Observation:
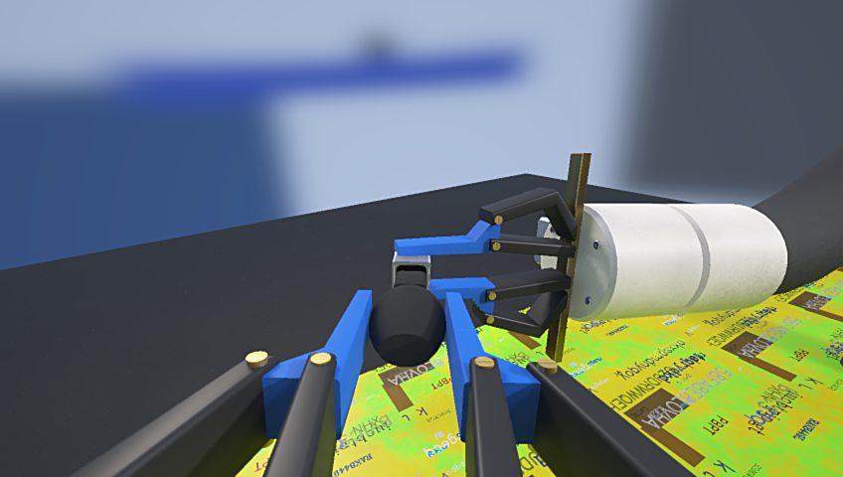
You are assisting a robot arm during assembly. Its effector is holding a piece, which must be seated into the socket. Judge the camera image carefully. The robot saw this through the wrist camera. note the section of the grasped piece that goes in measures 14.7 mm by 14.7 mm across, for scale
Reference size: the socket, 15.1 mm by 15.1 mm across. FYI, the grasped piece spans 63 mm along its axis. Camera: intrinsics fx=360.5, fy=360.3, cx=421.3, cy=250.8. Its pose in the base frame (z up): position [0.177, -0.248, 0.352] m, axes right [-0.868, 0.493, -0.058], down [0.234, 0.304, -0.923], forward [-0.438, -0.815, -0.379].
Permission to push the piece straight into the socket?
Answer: No. Shift the piece 1 mm away from the camera. Then guide it straight in.
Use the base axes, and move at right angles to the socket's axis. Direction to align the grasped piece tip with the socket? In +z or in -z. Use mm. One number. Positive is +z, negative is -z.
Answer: -1
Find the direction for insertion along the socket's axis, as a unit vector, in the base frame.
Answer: [-0.48, -0.87, -0.14]
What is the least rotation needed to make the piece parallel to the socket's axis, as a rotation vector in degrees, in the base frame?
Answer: [0, 0, 0]
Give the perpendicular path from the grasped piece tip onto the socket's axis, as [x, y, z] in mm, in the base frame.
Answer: [0.2, 0.1, -0.9]
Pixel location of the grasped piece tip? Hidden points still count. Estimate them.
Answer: (410, 285)
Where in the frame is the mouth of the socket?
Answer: (411, 279)
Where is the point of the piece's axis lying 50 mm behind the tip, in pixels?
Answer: (407, 332)
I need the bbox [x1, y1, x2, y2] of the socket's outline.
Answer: [396, 265, 426, 293]
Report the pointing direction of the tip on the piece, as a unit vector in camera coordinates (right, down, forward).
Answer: [0.00, -0.25, 0.97]
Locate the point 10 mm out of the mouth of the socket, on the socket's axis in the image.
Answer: (410, 286)
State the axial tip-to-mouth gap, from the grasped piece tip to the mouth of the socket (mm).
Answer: 10 mm
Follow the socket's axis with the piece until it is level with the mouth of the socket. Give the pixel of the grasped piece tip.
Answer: (411, 278)
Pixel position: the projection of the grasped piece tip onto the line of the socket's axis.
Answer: (410, 286)
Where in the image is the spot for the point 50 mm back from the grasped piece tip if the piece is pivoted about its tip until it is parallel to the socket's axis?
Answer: (407, 332)
